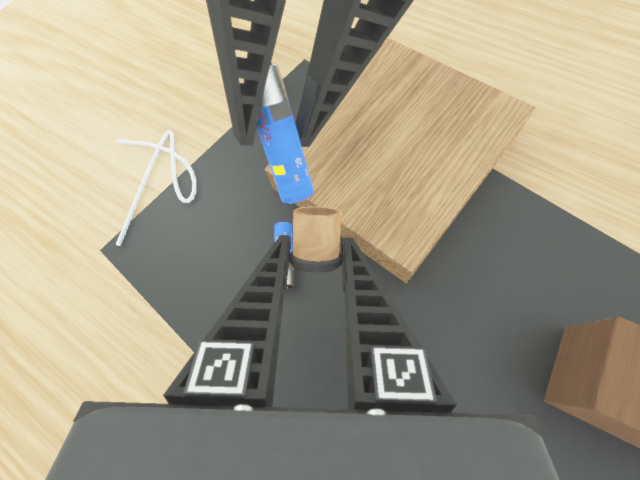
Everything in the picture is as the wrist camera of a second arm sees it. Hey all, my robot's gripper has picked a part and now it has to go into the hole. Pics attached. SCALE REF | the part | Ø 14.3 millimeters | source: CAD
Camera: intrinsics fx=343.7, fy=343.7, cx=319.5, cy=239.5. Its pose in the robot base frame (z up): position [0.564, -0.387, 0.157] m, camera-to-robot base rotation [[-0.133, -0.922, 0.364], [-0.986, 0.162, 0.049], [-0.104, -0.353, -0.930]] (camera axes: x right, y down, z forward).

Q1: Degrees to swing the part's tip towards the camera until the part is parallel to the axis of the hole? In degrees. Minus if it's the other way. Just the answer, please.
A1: 12

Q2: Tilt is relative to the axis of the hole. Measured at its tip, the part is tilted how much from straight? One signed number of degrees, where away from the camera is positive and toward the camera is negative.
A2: +12°

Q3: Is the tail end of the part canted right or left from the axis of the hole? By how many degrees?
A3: 17° left

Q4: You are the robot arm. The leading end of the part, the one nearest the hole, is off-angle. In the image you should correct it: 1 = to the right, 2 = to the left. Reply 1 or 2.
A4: 2

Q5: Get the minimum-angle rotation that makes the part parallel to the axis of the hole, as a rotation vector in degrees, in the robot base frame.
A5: [12, 12, -12]

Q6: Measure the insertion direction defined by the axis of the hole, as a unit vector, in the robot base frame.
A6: [-0.78, 0.21, -0.59]

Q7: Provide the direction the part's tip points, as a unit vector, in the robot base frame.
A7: [-0.65, -0.09, -0.76]

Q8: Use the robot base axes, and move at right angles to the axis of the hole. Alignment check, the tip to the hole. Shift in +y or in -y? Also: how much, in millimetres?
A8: 8.2 mm -y
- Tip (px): [298, 196]
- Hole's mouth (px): [317, 211]
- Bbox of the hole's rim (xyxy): [298, 207, 336, 215]
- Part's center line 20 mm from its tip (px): [283, 150]
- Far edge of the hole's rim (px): [317, 207]
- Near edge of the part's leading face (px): [298, 202]
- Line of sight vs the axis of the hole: 79°
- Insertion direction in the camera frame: [-0.04, 0.96, 0.28]
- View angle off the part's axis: 70°
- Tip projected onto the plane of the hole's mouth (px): [297, 210]
